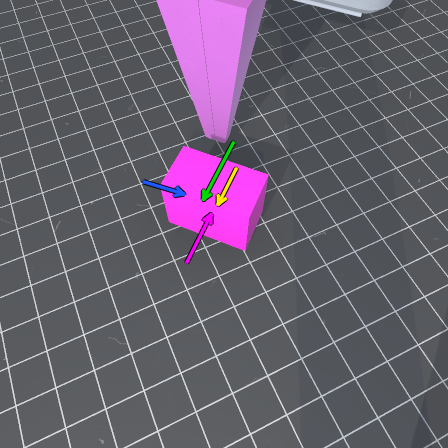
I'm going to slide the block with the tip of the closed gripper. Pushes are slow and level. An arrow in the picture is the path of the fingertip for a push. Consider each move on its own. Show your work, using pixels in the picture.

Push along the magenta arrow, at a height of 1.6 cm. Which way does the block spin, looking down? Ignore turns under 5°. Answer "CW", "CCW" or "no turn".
Center of mass: (215, 199)
Path: (186, 262) to (210, 214)
Looking along the push, its line passes 0.1 cm right of the center of mass.
That leaves almost no lever to turn it.
Answer: no turn

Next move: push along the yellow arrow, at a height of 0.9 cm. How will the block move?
Center of mass: (215, 199)
Path: (236, 168) to (218, 204)
The line of the push goes through the center of mass.
That leaves almost no lever to turn it.
Answer: It slides along with almost no turn.
